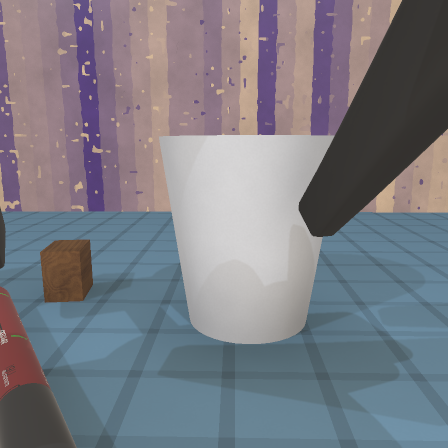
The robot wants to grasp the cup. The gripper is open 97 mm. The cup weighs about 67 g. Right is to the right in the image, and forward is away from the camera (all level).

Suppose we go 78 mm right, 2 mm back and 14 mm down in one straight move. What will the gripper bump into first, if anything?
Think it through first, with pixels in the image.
Path of the gripper's tip: [175, 233] to [417, 275]
Height above the table: 57 mm to 43 mm
Nothing is in the way.
Answer: Nothing
